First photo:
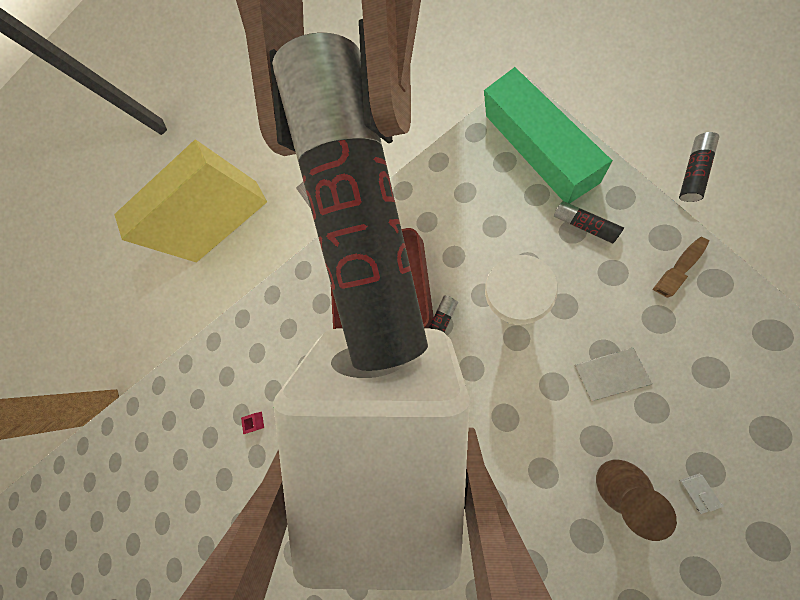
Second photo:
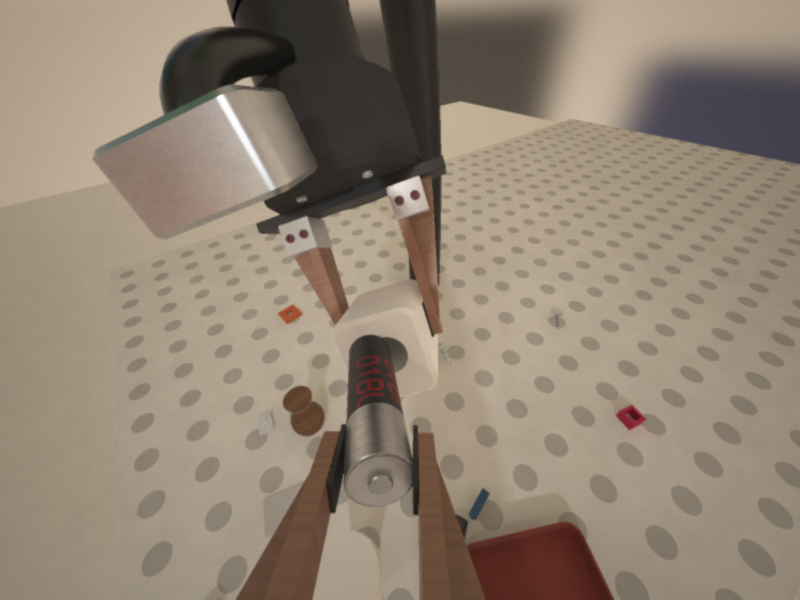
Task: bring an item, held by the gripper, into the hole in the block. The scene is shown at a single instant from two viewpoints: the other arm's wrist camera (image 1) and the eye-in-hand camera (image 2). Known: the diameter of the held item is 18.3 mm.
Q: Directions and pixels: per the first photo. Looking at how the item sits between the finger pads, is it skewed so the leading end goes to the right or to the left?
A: Right

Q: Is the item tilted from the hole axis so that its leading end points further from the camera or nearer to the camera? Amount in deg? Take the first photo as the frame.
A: Nearer, 7.1 degrees

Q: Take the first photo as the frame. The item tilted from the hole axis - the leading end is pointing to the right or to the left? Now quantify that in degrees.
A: Right, 12.3 degrees

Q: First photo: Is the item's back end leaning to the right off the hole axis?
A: No

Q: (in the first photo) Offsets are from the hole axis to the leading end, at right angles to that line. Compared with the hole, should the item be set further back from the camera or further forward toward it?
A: Further back

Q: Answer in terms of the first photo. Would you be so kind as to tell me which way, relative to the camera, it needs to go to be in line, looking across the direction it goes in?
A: Away from the camera
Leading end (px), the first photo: (390, 354)
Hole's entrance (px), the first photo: (369, 359)
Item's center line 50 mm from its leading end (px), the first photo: (336, 136)
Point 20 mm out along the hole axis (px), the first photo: (366, 283)
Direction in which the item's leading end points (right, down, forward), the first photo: [0.23, 0.96, 0.14]
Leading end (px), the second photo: (369, 352)
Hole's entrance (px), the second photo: (387, 355)
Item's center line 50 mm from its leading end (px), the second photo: (376, 437)
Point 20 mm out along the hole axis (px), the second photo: (379, 380)
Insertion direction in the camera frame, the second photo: [0.10, -0.30, 0.95]
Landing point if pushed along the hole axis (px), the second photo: (371, 348)
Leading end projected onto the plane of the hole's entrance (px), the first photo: (390, 369)
